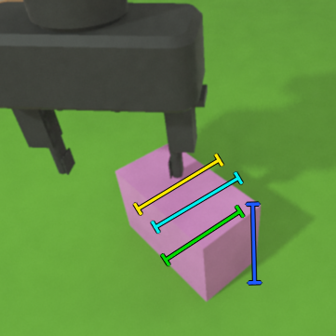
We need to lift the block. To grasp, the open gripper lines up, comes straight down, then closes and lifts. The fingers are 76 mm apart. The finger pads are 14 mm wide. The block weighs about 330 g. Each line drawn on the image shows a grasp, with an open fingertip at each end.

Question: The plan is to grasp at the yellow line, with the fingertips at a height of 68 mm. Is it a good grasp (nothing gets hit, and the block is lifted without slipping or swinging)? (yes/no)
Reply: no
